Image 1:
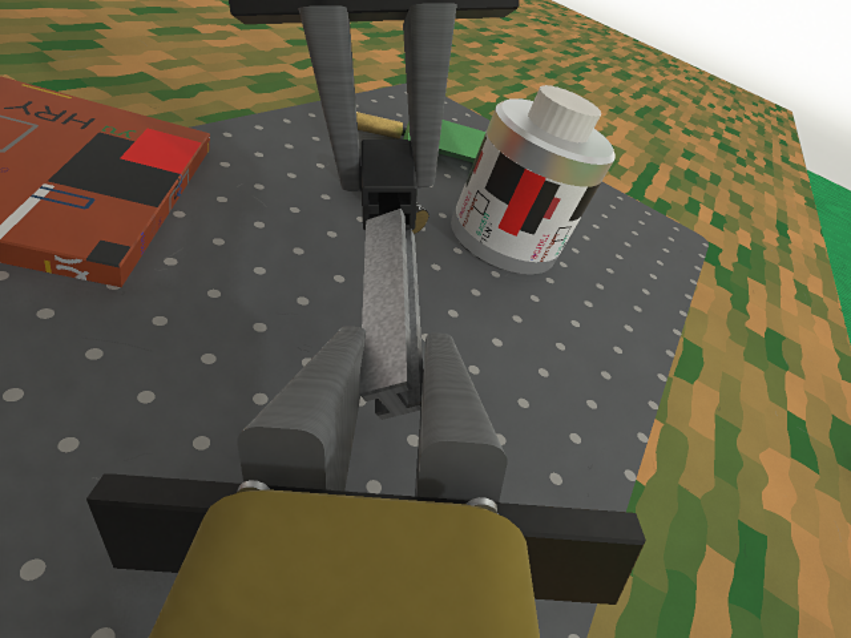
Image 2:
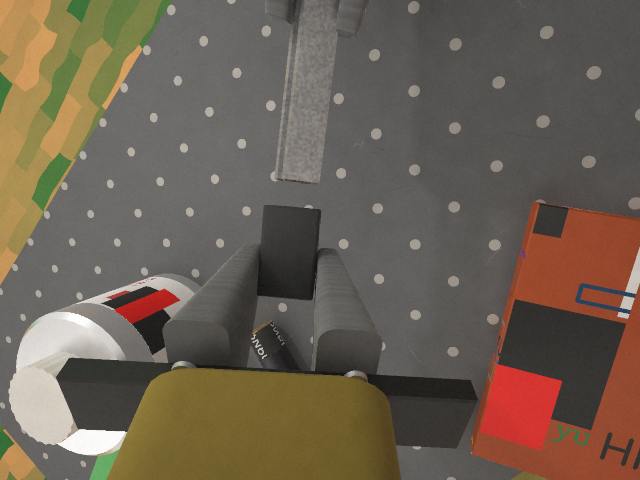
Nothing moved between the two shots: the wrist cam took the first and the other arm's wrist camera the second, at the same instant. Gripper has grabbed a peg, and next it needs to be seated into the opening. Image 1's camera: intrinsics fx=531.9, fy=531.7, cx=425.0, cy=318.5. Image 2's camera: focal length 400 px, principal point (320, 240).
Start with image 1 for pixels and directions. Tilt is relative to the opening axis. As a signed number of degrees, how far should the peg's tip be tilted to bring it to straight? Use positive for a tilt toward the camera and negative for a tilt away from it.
+2°

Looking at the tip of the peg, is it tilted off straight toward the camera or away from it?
Away

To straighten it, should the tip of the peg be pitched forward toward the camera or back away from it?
The tip should be pitched forward toward the camera.

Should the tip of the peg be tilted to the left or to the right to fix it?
The tip should be tilted to the left.

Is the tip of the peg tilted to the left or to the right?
The tip is tilted to the right.

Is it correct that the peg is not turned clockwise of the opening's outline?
Yes

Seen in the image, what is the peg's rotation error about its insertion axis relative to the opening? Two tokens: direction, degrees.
anticlockwise 24

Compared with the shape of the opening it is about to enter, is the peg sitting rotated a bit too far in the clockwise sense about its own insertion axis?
No

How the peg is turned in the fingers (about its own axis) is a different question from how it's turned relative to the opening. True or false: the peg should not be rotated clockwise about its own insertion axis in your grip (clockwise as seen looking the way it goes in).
False

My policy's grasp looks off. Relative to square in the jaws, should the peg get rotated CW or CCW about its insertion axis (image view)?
CW

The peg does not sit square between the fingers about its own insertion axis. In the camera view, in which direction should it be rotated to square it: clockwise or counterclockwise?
Clockwise
